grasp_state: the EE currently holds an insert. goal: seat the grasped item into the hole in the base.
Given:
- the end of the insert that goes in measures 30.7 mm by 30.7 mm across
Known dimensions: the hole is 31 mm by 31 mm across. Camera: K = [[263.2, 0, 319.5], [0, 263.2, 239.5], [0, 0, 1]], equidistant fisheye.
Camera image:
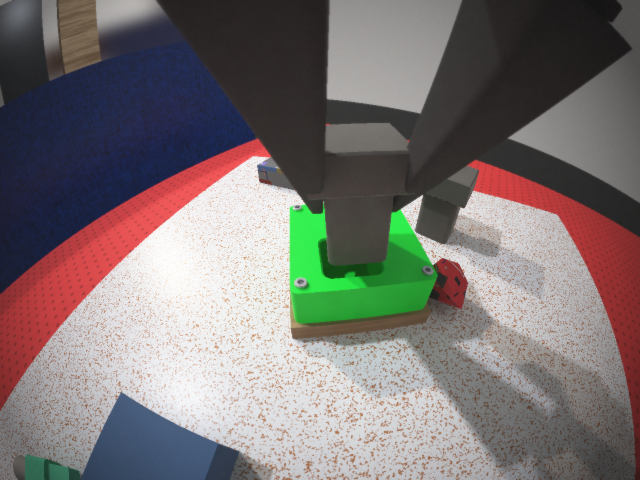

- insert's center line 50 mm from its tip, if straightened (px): (361, 158)
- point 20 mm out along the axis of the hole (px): (351, 225)
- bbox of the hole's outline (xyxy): [318, 235, 384, 278]
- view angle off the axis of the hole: 48°
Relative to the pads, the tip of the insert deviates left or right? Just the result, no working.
right
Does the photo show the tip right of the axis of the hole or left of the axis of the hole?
right
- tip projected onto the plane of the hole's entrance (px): (354, 249)
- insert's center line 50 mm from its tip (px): (355, 158)
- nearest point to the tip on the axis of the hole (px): (350, 250)
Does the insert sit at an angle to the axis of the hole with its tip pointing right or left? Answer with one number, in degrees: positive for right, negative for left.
3
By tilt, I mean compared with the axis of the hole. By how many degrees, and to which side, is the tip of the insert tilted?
3° to the right
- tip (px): (355, 244)
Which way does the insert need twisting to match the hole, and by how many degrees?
Counterclockwise, 4°
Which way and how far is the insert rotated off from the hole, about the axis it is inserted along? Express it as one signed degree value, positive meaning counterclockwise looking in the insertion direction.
-4°
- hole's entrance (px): (349, 254)
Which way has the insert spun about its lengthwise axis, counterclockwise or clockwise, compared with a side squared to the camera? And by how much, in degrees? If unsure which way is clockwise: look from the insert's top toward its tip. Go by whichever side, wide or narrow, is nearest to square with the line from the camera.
counterclockwise, 8°
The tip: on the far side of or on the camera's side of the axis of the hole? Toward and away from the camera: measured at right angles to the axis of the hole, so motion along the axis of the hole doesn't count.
far side
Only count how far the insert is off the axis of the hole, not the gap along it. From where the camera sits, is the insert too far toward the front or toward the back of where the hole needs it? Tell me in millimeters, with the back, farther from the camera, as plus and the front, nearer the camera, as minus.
+5 mm
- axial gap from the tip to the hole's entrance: 3 mm
